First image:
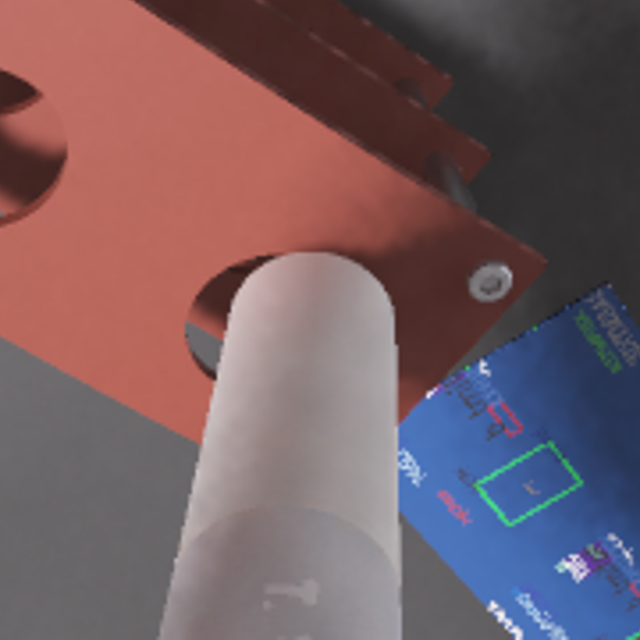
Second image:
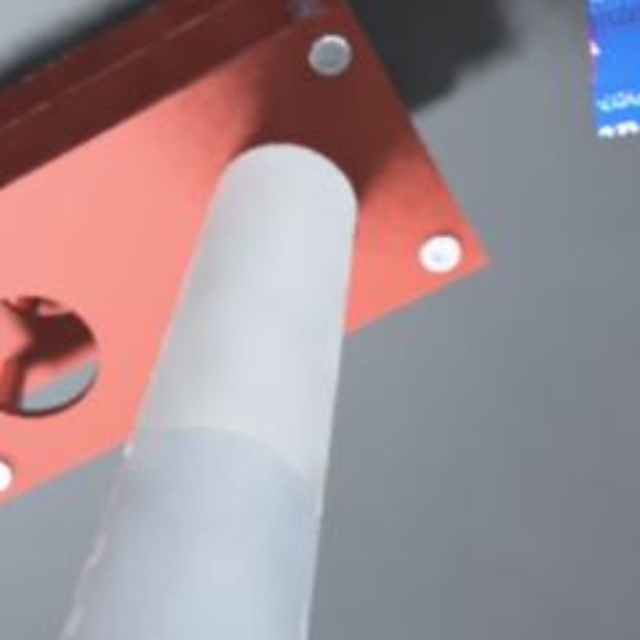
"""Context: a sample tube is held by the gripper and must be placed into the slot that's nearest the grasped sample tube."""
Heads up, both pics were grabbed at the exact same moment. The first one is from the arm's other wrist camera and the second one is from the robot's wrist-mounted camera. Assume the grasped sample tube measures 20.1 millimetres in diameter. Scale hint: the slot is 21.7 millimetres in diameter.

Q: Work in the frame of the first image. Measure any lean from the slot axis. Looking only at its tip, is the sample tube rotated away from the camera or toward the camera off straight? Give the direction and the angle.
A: Away from the camera, 11.5°
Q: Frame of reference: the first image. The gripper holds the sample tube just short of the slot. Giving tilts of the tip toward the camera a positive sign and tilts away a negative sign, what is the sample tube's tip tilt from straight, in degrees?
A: -11.5°
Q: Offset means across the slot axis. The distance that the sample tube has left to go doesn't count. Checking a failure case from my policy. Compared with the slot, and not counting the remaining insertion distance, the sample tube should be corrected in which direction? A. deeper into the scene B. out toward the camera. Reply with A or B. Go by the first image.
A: A
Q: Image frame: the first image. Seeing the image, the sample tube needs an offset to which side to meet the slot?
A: The left
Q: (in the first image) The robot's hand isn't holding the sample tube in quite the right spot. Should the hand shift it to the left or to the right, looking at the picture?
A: It should shift it to the left.
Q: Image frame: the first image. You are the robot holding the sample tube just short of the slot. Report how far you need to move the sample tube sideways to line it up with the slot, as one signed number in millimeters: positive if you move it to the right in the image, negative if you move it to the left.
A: -5 mm
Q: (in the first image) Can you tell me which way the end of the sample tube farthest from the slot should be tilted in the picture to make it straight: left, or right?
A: Right
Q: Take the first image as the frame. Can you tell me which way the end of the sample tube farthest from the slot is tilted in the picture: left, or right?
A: Left
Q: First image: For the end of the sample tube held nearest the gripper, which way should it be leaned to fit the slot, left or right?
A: right
